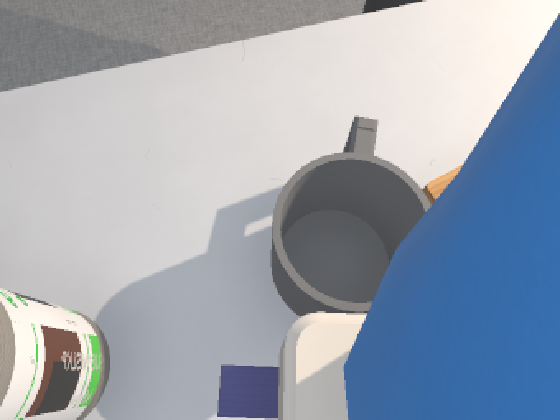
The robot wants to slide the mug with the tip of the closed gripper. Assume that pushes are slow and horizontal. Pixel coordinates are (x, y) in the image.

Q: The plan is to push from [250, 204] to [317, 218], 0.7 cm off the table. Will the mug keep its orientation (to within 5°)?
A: No
